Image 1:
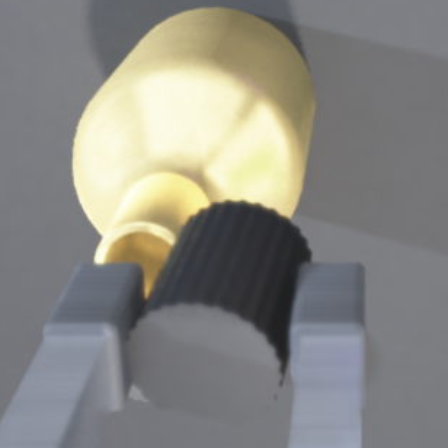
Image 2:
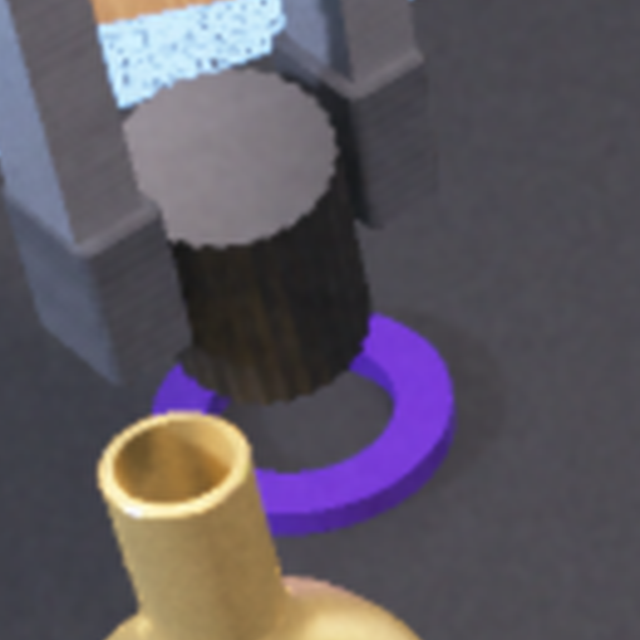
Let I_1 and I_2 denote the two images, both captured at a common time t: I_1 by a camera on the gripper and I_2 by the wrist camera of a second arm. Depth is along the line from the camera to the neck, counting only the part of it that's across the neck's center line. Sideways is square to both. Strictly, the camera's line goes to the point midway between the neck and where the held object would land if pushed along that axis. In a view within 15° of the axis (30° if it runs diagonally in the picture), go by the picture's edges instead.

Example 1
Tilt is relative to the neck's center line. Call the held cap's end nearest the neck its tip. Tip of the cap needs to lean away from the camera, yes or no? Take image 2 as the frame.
No
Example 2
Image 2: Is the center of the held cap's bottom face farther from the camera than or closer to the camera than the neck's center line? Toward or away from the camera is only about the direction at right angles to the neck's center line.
farther
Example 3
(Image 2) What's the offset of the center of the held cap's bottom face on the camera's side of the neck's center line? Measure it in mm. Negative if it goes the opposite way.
-11.1
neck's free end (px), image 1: [142, 267]
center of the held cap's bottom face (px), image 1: [244, 257]
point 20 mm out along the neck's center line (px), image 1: [109, 339]
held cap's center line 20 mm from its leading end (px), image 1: [208, 353]
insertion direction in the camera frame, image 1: [0.00, -0.29, 0.96]
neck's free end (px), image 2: [173, 462]
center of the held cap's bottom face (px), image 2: [268, 319]
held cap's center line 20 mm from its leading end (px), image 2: [229, 176]
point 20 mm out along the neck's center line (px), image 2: [124, 294]
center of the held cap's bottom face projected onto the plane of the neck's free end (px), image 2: [278, 360]
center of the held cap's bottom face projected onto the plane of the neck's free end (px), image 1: [248, 242]
